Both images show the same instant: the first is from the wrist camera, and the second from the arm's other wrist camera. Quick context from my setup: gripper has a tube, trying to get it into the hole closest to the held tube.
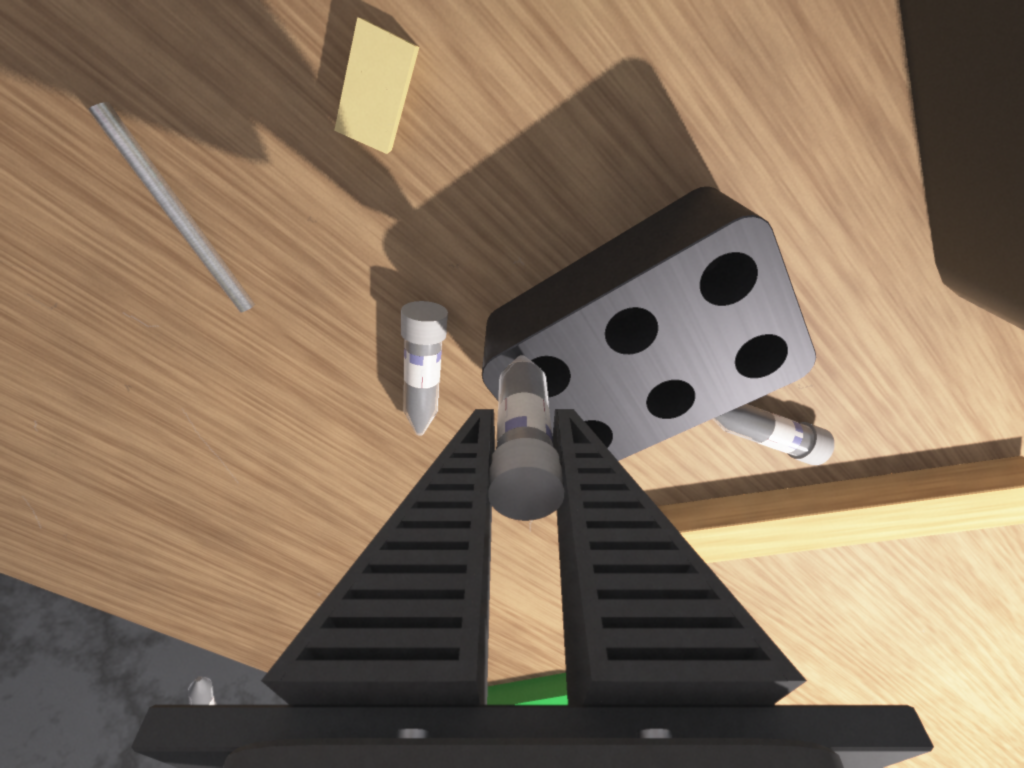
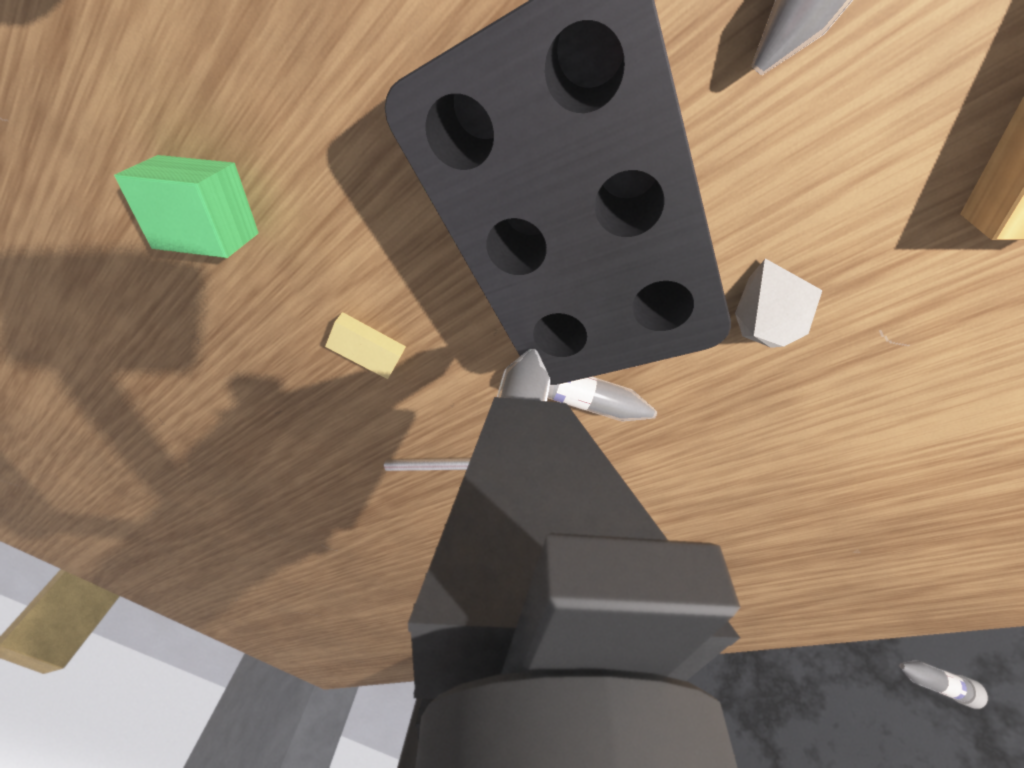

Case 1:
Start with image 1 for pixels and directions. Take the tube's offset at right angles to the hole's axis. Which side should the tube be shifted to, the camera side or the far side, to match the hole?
The far side, 7.7 mm.
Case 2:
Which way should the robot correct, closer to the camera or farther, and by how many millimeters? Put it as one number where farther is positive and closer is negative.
+7.7 mm
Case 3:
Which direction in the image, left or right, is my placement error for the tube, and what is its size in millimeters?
Left, 7.2 mm
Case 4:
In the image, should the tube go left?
No
